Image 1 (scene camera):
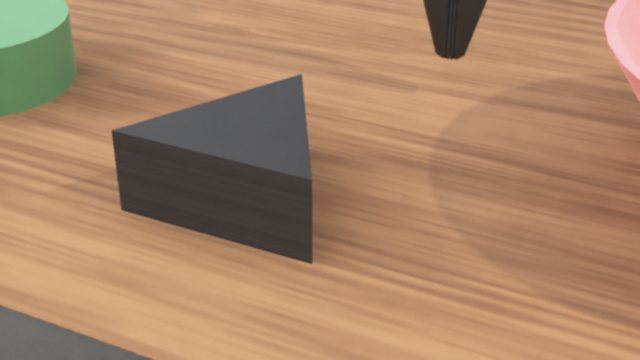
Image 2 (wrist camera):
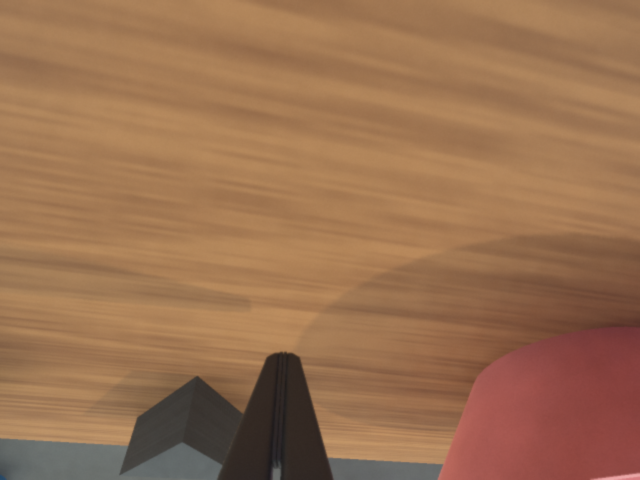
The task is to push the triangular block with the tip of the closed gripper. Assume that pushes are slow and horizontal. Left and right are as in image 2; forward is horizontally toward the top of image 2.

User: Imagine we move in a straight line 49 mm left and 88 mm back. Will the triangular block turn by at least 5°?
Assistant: Yes.
